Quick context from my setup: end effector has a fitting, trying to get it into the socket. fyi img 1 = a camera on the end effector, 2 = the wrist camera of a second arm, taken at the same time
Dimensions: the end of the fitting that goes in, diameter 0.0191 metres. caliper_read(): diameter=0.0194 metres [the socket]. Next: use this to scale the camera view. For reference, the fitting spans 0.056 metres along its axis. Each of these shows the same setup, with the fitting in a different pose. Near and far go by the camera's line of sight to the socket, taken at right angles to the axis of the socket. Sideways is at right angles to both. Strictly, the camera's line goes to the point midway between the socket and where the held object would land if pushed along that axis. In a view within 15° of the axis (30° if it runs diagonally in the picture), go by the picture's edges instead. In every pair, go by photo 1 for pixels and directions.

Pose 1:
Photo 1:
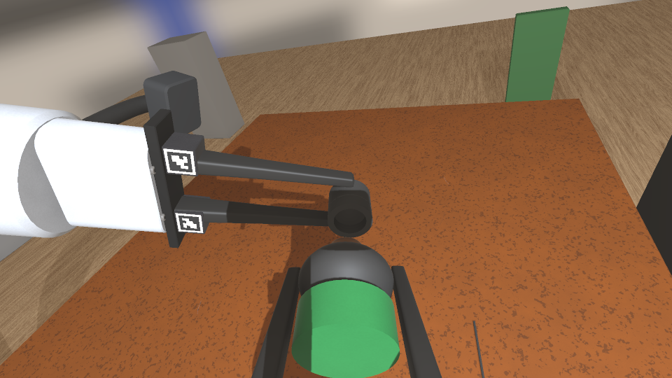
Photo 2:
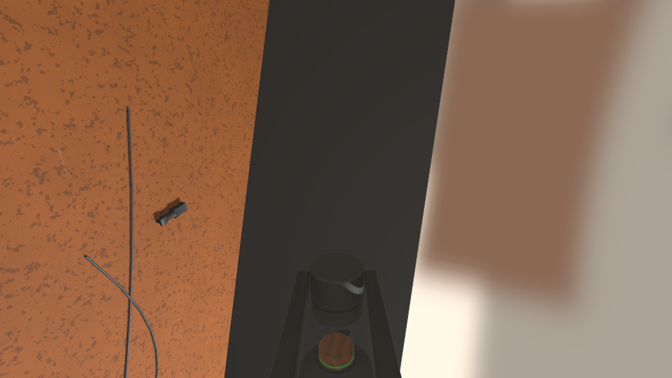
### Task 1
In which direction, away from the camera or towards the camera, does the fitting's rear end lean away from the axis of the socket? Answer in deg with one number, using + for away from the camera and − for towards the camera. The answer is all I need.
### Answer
0

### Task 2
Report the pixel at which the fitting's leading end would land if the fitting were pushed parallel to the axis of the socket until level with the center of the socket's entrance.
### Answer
(345,221)

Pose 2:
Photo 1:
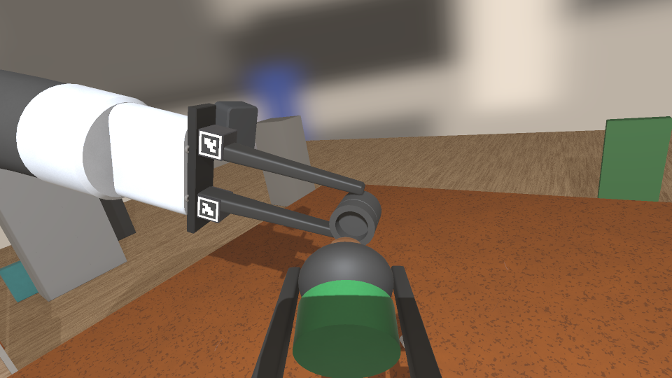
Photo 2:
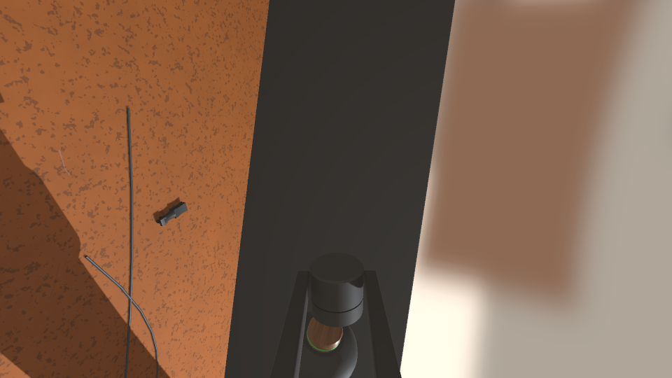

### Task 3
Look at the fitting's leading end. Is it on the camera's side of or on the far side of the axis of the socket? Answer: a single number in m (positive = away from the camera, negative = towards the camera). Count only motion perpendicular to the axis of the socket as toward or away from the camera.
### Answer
0.0056

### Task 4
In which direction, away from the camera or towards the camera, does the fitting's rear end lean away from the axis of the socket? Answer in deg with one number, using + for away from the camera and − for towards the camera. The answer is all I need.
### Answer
9

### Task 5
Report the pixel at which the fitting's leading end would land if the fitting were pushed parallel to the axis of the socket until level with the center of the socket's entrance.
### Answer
(351,236)

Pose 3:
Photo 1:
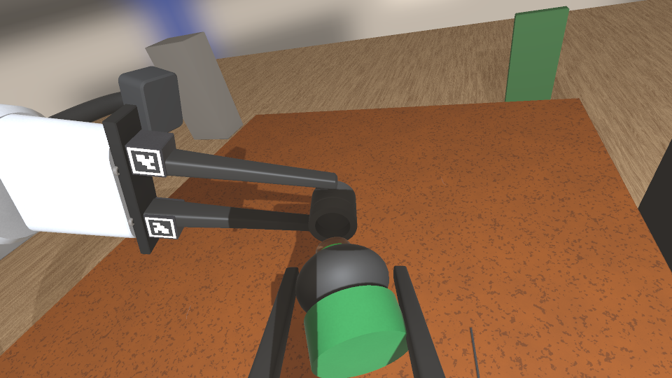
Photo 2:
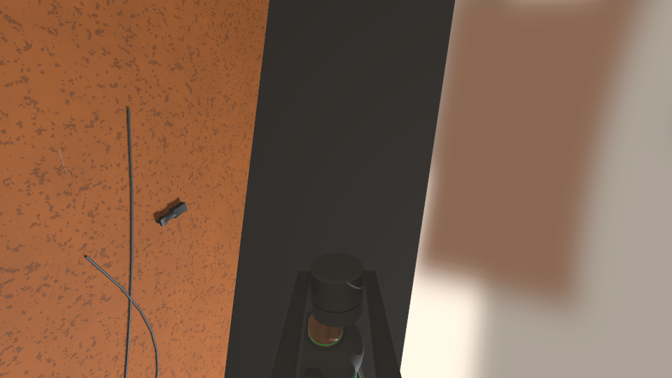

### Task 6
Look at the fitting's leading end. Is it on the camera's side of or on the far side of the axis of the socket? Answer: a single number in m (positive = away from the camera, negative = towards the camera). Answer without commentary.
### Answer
0.0061

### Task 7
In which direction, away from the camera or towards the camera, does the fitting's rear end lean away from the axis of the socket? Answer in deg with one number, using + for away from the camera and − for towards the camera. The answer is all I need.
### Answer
6

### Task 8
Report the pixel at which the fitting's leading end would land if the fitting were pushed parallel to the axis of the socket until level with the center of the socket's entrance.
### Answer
(333,234)

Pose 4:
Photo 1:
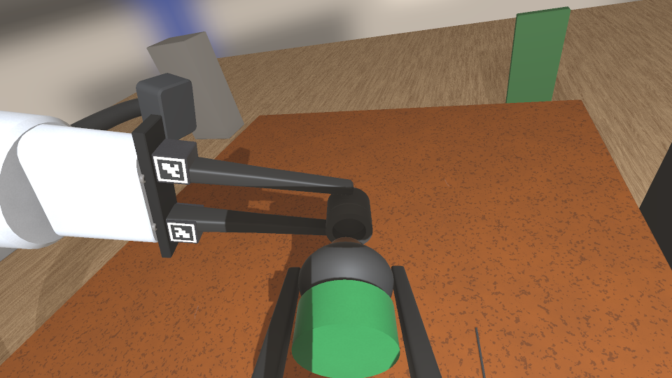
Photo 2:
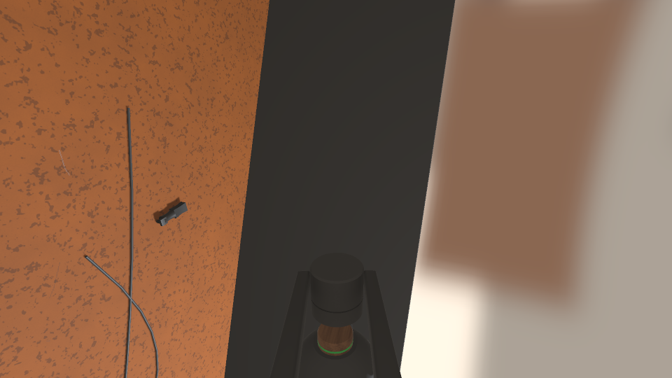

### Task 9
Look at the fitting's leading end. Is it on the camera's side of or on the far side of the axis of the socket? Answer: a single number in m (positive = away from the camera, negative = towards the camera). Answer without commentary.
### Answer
0.0007

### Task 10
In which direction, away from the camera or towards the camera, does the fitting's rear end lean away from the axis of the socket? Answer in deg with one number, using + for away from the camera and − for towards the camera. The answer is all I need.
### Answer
0

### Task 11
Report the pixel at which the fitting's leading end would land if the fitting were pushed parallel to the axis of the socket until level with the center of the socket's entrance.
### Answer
(345,232)
